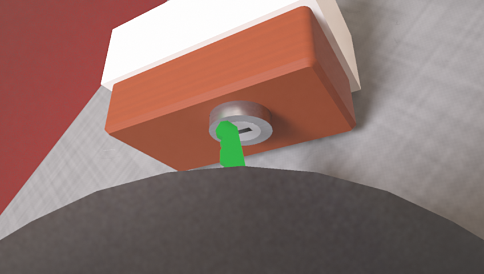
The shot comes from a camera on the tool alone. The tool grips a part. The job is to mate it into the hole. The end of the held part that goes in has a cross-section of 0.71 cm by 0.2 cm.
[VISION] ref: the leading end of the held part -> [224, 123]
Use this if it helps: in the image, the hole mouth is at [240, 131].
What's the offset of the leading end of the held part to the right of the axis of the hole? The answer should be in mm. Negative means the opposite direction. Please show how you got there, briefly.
Leading end at [224, 123], hole at [240, 131]
Gap along the axis ≈ 1.4 mm
Pushed straight in, it lands at [224, 119]
Its miss has a component of 16.5 px to the left
Scale that way ≈ 3.16 px/mm
Offset = 16.5 / 3.16 = 5.2 mm
Answer: -5.2

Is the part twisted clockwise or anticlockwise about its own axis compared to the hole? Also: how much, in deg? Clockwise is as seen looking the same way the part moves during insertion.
Clockwise, 30°

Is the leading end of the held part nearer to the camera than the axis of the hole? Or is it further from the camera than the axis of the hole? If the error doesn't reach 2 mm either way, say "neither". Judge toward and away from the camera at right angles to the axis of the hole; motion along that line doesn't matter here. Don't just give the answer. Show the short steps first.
Leading end at [224, 123], hole at [240, 131]
Gap along the axis ≈ 1.4 mm
Pushed straight in, it lands at [224, 119]
Its miss has a component of 12.2 px nearer to the camera
Scale that way ≈ 1.56 px/mm
Offset = 12.2 / 1.56 = 7.8 mm
Answer: Nearer

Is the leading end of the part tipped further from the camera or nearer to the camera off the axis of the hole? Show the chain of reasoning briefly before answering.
Leading end at [224, 123]
10 mm back along its center line: [229, 149]
If it were straight, that would be at [223, 152]
The difference has a component of 2.8 px nearer to the camera
At about 1.49 px/mm, that's 2.8 / 1.49 = 1.9 mm
Its back end leans asin(1.9 / 10) = 11° that way, so its leading end points further from the camera
Answer: Further

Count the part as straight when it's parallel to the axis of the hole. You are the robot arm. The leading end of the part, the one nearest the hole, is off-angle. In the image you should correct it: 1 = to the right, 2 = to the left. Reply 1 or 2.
1

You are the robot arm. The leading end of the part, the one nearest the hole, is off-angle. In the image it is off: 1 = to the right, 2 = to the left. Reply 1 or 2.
2

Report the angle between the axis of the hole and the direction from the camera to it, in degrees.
61°

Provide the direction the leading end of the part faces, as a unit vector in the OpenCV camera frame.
[-0.17, -0.77, 0.61]

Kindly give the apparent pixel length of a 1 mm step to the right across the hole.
3.1
